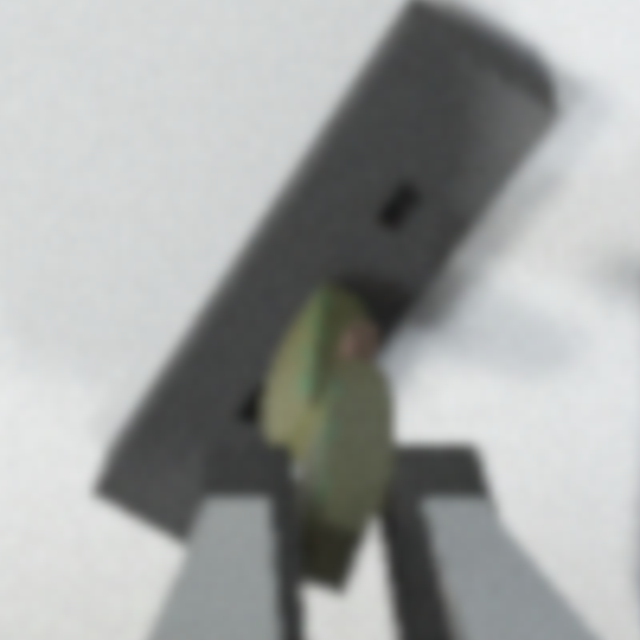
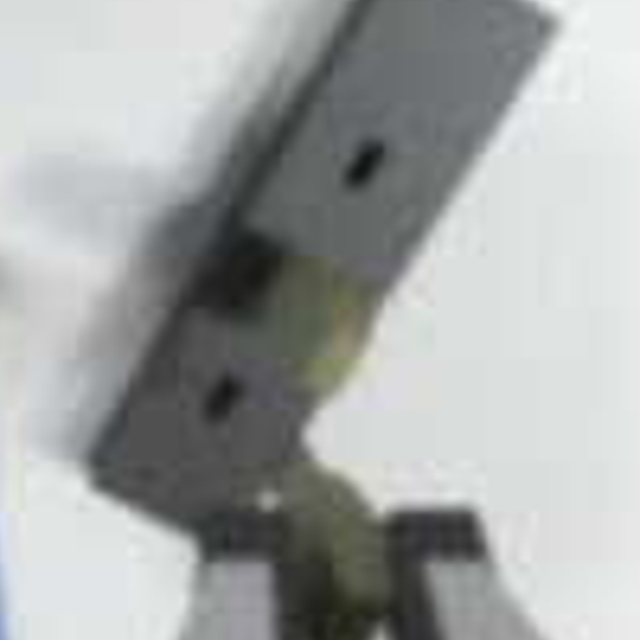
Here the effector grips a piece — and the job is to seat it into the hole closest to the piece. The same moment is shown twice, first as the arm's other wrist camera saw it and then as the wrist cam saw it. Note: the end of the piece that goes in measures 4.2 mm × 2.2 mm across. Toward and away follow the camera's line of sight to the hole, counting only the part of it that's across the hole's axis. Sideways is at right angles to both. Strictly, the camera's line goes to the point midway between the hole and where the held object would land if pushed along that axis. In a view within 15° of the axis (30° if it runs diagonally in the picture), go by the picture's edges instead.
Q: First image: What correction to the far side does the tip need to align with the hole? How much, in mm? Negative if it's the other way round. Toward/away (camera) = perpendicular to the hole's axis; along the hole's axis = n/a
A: -2
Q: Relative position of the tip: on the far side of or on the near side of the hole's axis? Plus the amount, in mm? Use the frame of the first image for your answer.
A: 2 mm to the far side
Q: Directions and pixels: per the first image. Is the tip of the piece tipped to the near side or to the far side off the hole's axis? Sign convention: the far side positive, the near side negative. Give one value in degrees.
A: 0.5
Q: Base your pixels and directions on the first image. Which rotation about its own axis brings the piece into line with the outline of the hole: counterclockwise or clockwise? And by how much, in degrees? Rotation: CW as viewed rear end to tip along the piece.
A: Can't tell exactly from this view: somewhere between 42.0 deg clockwise and 9.0 deg clockwise. I'd look again from closer, or from another side.
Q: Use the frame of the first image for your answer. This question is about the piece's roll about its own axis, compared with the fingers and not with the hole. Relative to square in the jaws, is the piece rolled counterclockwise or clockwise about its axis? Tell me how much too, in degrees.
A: Can't tell exactly from this view: probably between 41.0 deg clockwise and 8.0 deg clockwise. A closer look or another angle would help.
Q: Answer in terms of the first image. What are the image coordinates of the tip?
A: x=356, y=345
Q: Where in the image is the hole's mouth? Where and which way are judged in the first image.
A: x=400, y=206
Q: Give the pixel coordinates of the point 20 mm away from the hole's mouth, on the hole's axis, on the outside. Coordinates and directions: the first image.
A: x=392, y=307
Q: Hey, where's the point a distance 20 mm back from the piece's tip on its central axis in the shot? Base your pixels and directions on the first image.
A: x=342, y=476
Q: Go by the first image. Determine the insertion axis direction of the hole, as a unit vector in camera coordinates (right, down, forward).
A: [0.16, -0.57, 0.81]
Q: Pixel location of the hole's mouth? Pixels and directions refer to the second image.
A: x=222, y=398
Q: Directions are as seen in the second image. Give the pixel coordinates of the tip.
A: x=286, y=459
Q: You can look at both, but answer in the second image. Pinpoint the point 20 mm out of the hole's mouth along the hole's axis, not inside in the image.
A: x=250, y=478
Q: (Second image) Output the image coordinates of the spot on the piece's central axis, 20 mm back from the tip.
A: x=328, y=565
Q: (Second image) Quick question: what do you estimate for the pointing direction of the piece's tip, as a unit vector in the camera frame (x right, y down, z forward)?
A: [-0.06, -0.46, 0.89]
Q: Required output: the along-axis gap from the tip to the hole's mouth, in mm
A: 22
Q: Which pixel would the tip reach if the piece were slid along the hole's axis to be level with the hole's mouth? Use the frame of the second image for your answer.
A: x=251, y=372
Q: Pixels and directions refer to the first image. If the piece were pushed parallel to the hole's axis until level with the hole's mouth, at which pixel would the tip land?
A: x=369, y=230
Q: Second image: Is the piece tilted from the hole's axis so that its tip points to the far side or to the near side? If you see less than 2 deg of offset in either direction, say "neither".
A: neither
